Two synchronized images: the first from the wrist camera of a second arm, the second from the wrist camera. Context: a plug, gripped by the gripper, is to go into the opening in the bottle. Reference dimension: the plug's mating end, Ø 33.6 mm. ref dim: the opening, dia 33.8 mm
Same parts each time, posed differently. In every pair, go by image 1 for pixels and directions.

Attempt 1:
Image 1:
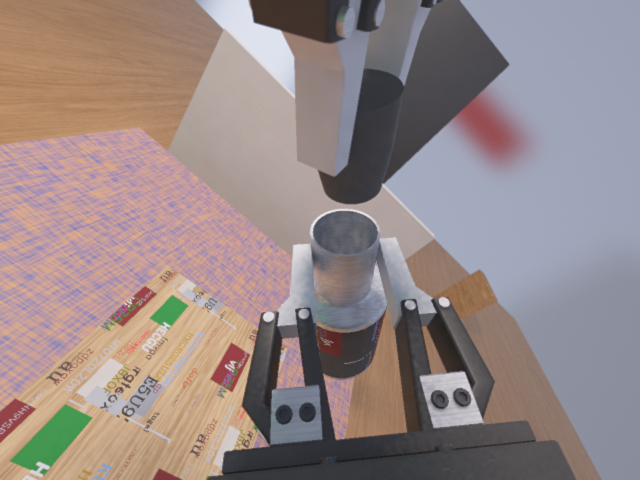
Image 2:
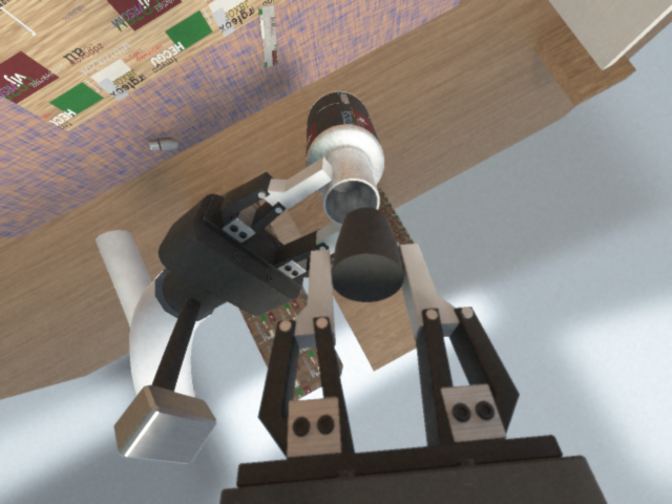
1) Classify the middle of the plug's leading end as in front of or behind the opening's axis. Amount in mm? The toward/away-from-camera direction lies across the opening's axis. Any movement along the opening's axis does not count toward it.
Behind, 5.5 mm
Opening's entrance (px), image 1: (345, 230)

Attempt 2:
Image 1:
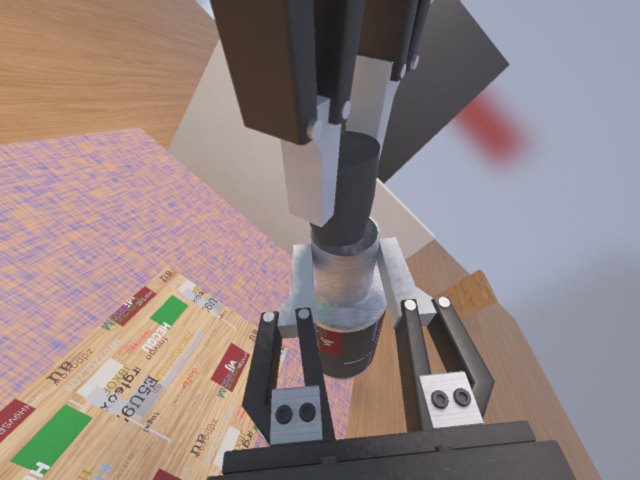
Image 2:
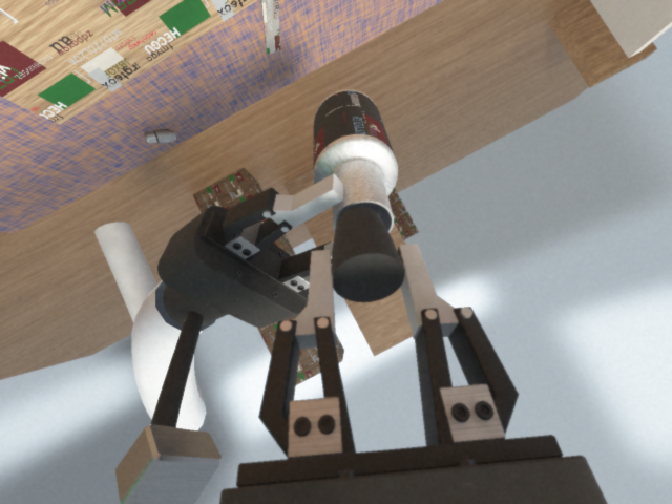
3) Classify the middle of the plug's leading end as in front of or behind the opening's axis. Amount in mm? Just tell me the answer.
In front, 2.1 mm
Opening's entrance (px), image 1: (345, 230)
